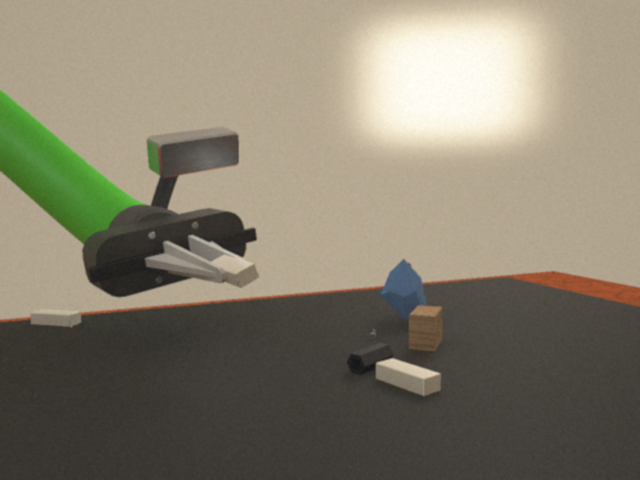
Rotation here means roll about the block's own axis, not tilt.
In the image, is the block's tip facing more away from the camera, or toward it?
Toward

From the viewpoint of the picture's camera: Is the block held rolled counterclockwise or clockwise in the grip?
Counterclockwise

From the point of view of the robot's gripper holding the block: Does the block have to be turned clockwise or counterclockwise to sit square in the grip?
Counterclockwise

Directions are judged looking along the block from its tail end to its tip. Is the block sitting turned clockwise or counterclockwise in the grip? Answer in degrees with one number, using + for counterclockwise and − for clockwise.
-13.2
